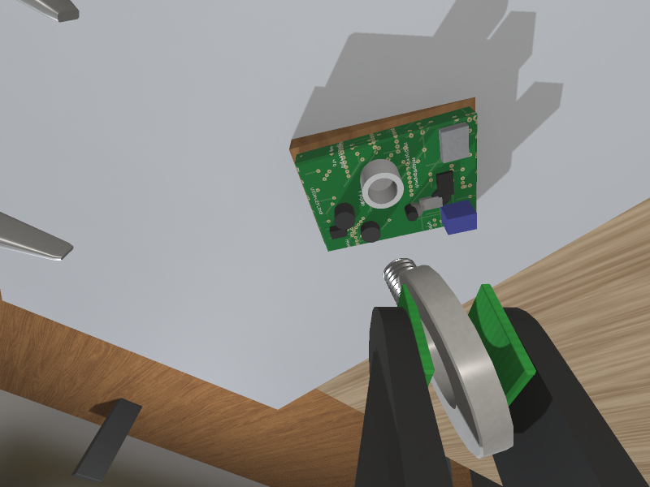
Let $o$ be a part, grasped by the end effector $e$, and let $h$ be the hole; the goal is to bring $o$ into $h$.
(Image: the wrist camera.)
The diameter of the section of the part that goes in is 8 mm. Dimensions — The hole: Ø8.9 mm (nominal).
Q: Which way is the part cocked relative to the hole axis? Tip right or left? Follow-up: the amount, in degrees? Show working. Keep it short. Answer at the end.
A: Tip at (398, 269)
30 mm back along its center line: (466, 394)
If it were straight, that would be at (429, 398)
The difference has a component of 37.3 px right
At about 6.35 px/mm, that's 37.3 / 6.35 = 5.9 mm
Its back end leans asin(5.9 / 30) = 11° that way, so its tip points left
Final answer: left, 11°

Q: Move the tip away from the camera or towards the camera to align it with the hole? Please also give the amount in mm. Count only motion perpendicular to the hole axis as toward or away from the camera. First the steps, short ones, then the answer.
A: Tip at (398, 269), hole at (382, 191)
Gap along the axis ≈ 30.3 mm
Pushed straight in, it lands at (381, 200)
Its miss has a component of 8.7 px away from the camera
Scale that way ≈ 2.79 px/mm
Offset = 8.7 / 2.79 = 3.1 mm
Final answer: towards, 3.1 mm
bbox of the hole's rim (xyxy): [368, 178, 397, 203]
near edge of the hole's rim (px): (379, 178)
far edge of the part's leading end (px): (400, 279)
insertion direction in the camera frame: [0.01, -0.64, 0.77]
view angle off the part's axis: 50°
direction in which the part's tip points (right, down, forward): [-0.20, -0.62, 0.76]
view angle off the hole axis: 32°
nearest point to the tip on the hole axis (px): (400, 259)
